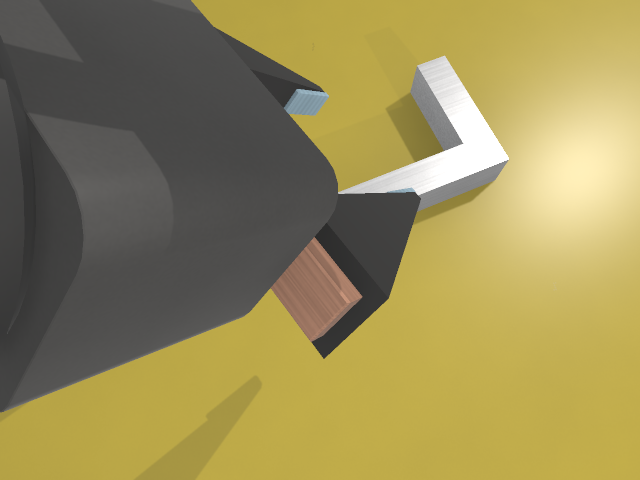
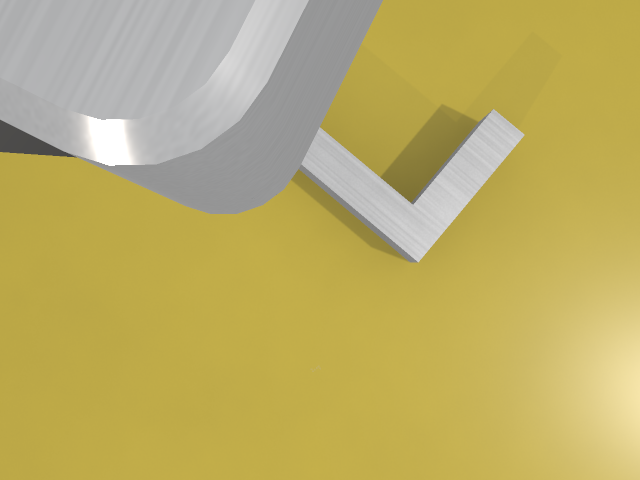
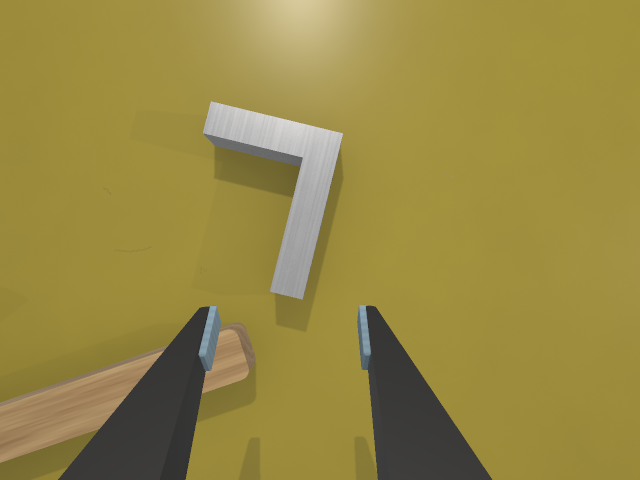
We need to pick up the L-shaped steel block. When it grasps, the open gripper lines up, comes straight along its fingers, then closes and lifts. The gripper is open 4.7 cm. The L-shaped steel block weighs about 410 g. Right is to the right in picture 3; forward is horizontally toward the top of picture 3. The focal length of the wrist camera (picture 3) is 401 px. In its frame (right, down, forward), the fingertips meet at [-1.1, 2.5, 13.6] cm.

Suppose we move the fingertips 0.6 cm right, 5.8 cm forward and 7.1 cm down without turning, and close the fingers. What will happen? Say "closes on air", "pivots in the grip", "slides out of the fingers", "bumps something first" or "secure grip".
secure grip
